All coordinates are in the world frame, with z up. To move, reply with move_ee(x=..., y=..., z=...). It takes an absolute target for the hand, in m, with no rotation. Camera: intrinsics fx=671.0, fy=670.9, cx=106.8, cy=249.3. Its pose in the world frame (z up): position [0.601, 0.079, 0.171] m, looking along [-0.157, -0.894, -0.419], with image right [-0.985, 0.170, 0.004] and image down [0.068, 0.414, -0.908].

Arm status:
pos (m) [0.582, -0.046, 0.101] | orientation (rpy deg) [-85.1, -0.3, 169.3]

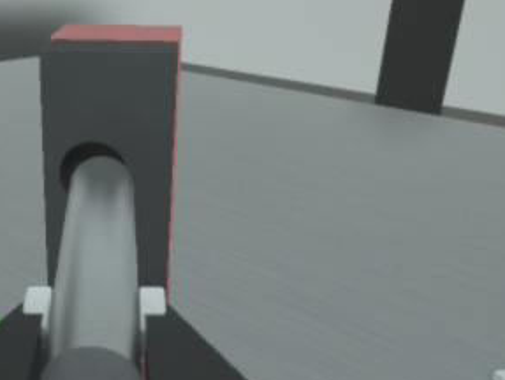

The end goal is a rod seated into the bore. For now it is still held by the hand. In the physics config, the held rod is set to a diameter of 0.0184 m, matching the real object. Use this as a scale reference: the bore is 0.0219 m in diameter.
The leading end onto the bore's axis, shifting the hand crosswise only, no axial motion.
move_ee(x=0.586, y=-0.047, z=0.099)

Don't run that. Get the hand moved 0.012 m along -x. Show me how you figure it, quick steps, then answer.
Now at [0.582, -0.046, 0.101]
Move by [-0.012, 0.000, 0.000]
x: 0.582 - 0.012 = 0.570
y: -0.046 + 0.000 = -0.046
z: 0.101 + 0.000 = 0.101
So: move_ee(x=0.570, y=-0.046, z=0.101)
